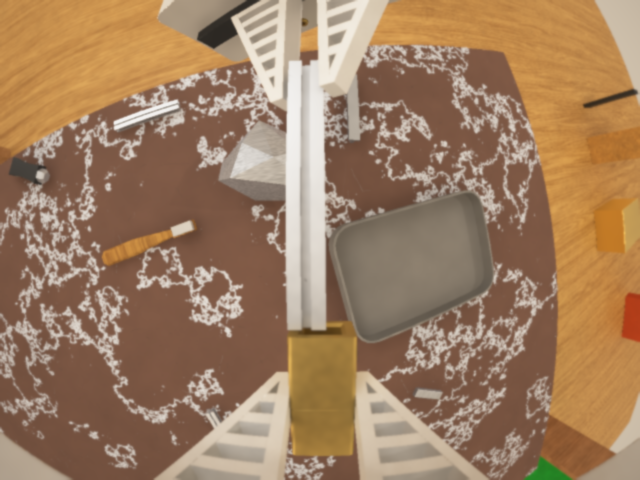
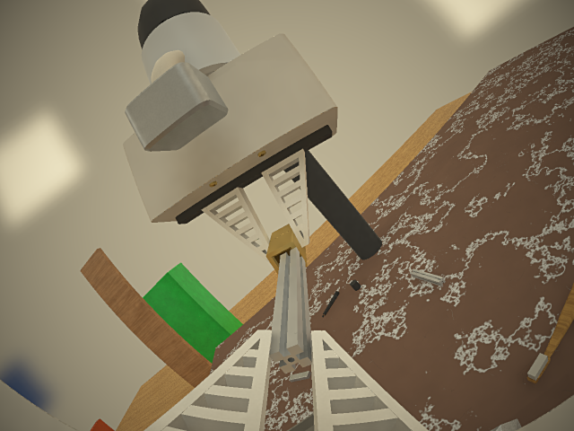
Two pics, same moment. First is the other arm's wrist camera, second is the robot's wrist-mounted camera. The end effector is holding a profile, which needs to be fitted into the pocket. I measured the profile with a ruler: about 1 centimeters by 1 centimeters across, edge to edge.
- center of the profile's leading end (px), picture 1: (307, 325)
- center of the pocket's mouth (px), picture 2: (286, 260)
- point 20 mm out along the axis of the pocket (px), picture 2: (285, 277)
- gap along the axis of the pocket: 1.0 mm
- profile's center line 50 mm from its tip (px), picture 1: (306, 145)
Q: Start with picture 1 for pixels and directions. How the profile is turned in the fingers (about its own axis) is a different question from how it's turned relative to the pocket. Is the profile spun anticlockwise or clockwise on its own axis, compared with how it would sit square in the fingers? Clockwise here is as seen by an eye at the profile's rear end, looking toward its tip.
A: anticlockwise
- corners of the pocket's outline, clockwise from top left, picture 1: (304, 323), (340, 323), (342, 333), (301, 333)
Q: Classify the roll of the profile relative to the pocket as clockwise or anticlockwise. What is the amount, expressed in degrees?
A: 0°
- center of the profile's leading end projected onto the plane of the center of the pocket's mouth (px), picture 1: (307, 328)
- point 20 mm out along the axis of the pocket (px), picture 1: (321, 256)
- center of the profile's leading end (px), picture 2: (292, 258)
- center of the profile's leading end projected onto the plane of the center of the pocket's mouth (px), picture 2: (292, 257)
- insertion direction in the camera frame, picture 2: [0.03, -0.26, 0.96]
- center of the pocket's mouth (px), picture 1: (322, 328)
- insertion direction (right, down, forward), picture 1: [0.01, 1.00, -0.03]
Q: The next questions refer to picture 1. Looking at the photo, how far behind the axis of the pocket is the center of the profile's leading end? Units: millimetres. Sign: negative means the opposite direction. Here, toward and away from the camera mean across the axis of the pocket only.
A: 0.1
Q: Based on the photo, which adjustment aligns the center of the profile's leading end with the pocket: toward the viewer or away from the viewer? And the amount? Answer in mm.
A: toward, 0.1 mm
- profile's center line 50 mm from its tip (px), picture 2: (292, 311)
